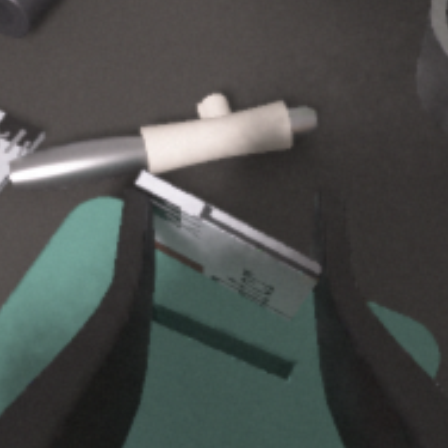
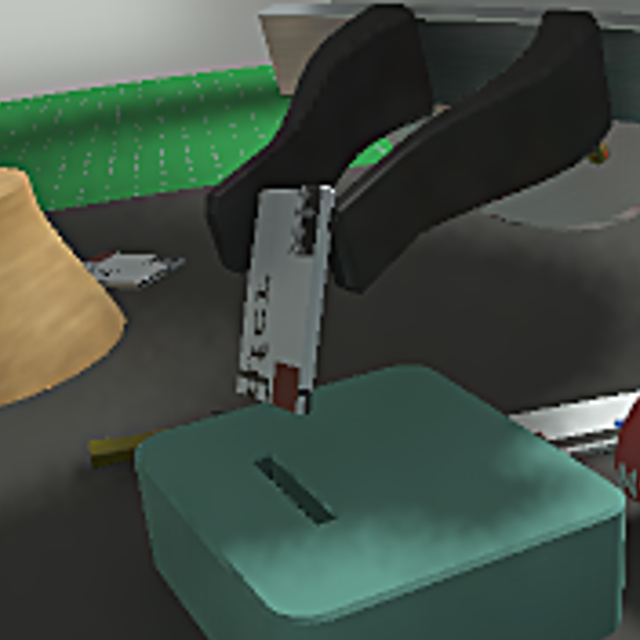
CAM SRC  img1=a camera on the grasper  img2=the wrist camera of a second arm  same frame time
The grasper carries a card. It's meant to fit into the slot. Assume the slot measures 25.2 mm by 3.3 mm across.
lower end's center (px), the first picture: [221, 276]
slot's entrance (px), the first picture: [219, 339]
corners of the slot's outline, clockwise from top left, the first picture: [155, 301], [295, 362], [287, 379], [145, 317]
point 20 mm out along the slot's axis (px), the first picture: [218, 271]
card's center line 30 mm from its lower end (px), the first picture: [228, 229]
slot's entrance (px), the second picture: [292, 486]
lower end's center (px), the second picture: [271, 402]
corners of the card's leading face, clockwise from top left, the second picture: [236, 392], [249, 392], [309, 415], [295, 414]
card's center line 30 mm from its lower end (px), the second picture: [293, 202]
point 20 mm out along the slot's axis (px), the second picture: [279, 368]
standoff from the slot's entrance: 15 mm
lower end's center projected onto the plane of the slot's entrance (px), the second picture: [281, 491]
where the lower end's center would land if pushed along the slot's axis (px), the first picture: [222, 327]
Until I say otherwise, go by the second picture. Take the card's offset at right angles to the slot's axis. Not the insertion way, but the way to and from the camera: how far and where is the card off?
1 mm too close to the camera
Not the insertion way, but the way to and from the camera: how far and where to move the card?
1 mm farther from the camera
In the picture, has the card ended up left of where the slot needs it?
Yes
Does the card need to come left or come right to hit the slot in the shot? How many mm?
Right, 2 mm
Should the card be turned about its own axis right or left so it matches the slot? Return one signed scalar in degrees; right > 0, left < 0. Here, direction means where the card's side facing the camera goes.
2
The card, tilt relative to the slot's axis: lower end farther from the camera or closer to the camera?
closer
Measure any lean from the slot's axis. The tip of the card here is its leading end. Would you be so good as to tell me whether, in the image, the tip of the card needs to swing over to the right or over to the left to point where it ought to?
It needs to swing 13° over to the right.
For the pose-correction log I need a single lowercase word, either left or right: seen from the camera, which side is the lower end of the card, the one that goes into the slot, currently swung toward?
left
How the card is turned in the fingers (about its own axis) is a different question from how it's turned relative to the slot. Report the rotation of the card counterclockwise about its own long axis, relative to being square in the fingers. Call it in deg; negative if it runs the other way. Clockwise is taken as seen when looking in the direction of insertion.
-28
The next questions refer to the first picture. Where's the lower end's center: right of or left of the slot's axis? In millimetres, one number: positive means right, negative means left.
0
